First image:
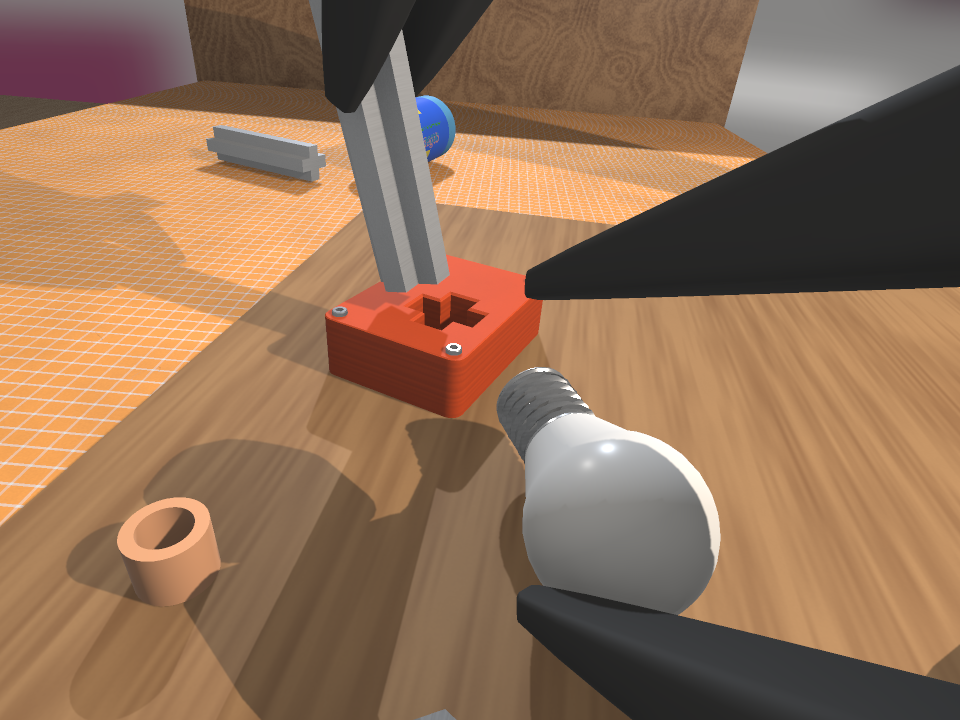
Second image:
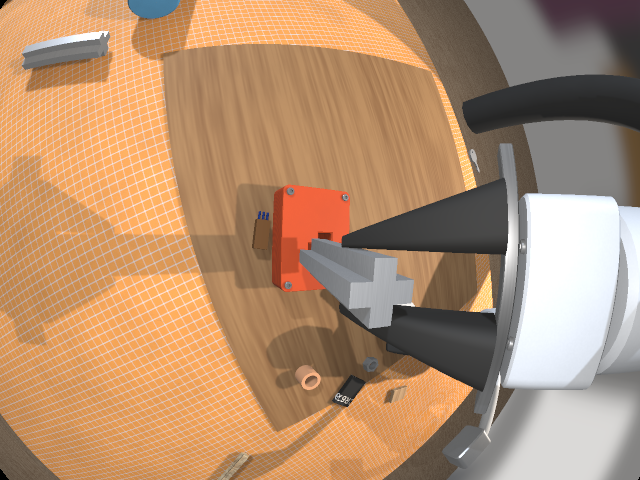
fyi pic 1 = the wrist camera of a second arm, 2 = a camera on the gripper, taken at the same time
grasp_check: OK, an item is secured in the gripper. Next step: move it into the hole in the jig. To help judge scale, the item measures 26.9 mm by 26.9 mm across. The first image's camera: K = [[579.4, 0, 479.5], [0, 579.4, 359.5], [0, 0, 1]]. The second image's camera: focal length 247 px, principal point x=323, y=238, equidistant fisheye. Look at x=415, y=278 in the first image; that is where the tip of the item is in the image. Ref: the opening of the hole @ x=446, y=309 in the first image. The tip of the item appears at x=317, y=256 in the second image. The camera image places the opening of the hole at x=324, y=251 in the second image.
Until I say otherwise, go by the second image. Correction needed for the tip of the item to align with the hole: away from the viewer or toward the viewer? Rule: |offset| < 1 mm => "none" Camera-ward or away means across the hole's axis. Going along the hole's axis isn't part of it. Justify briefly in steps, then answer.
The second image: leading end at x=317, y=256, hole at x=324, y=251
The first image: leading end at x=415, y=278, hole at x=446, y=309
Let g be the gap along the axis, d the offset away from the second image's camera, and s the offset downward in the second image
s ≈ 5.0 mm
In the second image it looks -5.5 mm out along the axis: 0.48 g + 0.88 d - 0.02 s = -5.5
In the first image it looks 11.7 mm out along the axis: 0.89 g - 0.27 d - 0.36 s = 11.7
Solving: g = 11.4 mm, d = -12.4 mm
So: Away
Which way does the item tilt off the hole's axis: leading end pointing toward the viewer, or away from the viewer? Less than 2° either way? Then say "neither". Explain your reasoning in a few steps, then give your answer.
Leading end at x=317, y=256
50 mm back along its center line: x=337, y=268
If it were straight, that would be at x=355, y=262
The difference has a component of 15.4 px toward the viewer
At about 1.43 px/mm, that's 15.4 / 1.43 = 10.8 mm
Its rear end leans asin(10.8 / 50) = 12° that way, so its leading end points away from the viewer
So: Away
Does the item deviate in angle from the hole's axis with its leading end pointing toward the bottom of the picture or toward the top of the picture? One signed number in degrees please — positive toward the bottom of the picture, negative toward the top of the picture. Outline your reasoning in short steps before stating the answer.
Leading end at x=317, y=256
50 mm back along its center line: x=337, y=268
If it were straight, that would be at x=355, y=262
The difference has a component of 7.5 px toward the bottom of the picture
At about 1.73 px/mm, that's 7.5 / 1.73 = 4.3 mm
Its rear end leans asin(4.3 / 50) = 5° that way, so its leading end points toward the top of the picture
So: -5
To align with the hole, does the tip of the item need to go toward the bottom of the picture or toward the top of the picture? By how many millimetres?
Up, 5.0 mm
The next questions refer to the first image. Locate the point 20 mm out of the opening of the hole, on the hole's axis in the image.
x=448, y=263
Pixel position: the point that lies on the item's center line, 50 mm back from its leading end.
x=385, y=147
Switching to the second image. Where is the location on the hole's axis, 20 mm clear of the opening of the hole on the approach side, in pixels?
x=337, y=252
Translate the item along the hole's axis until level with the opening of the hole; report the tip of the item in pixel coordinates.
x=310, y=255
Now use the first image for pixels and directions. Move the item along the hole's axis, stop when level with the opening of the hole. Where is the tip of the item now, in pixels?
x=414, y=304
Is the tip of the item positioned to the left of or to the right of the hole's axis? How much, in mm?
Left, 12.8 mm
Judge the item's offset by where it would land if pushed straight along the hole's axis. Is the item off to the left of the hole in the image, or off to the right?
It's off to the left.
